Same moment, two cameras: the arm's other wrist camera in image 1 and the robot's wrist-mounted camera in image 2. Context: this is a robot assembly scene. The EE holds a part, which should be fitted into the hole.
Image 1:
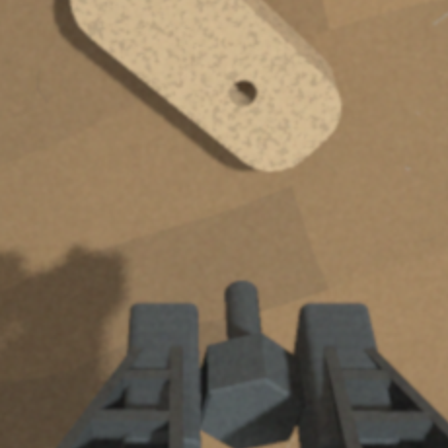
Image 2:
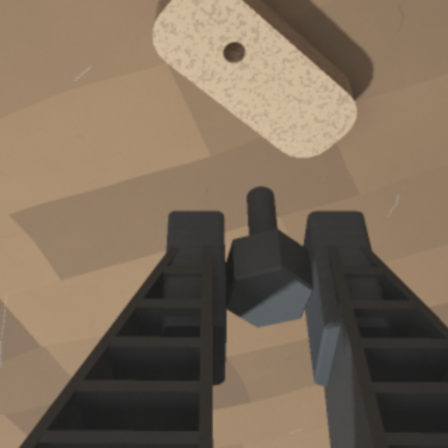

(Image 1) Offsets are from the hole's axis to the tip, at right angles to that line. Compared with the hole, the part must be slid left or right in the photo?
Right
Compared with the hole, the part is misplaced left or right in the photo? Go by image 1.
Left
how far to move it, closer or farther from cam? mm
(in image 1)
closer, 2 mm
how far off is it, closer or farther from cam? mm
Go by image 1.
farther, 2 mm
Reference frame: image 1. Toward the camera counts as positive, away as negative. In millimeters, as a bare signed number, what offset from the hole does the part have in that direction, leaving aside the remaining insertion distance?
-2
